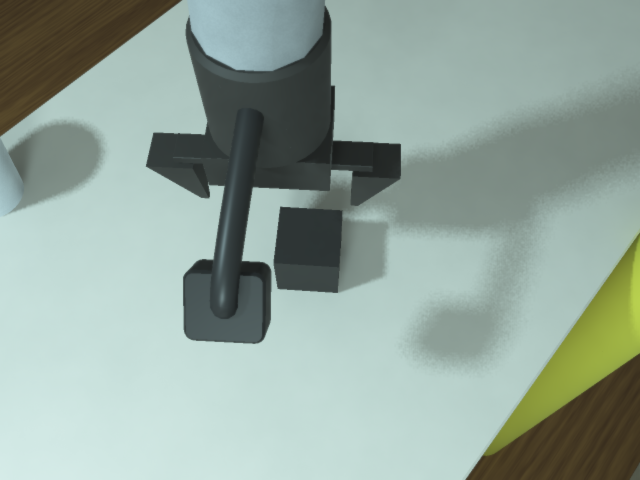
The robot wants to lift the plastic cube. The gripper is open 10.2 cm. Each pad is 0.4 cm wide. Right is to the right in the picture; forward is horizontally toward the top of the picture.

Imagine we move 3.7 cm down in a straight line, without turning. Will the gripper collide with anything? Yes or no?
No
